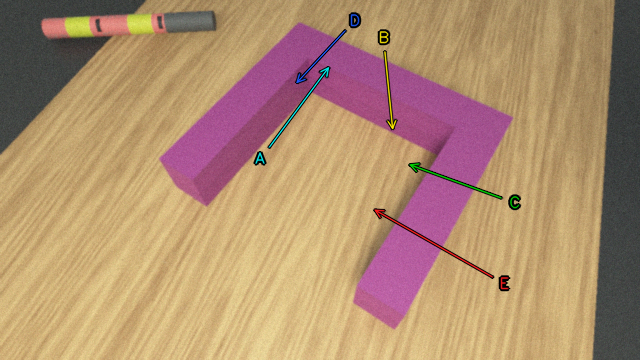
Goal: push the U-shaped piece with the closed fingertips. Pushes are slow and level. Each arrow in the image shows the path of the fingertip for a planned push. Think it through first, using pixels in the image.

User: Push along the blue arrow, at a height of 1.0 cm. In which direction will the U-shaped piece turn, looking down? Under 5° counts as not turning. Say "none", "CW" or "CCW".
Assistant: Center of mass: [353, 136]
Path: [345, 30] to [297, 82]
Looking along the push, its line passes 6.4 cm right of the center of mass.
Pushing on the right turns it counterclockwise.
Answer: CCW
